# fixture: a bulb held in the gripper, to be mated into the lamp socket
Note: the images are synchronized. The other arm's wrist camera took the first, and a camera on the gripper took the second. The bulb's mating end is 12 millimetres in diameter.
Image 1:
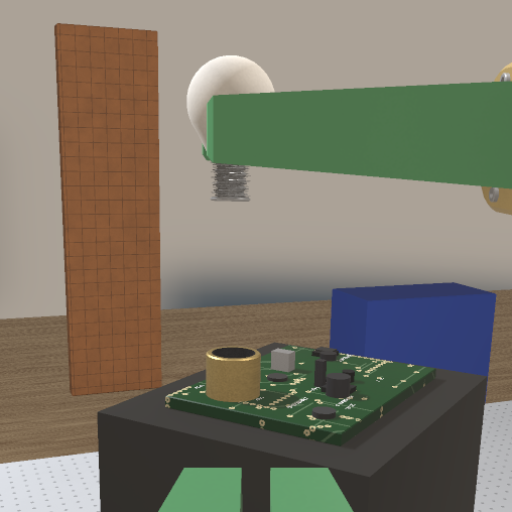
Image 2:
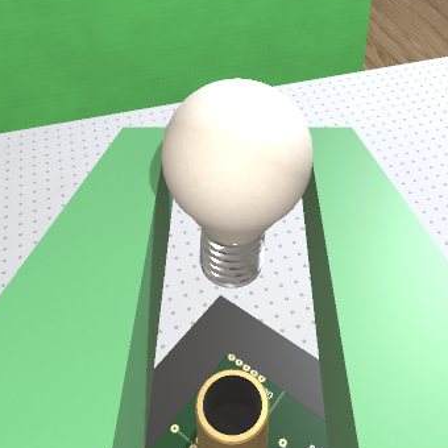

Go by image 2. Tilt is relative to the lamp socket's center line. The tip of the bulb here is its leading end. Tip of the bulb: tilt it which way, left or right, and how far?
3° to the right
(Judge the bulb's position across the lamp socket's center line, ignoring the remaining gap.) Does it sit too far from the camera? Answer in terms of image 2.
Yes.
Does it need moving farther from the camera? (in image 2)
No.
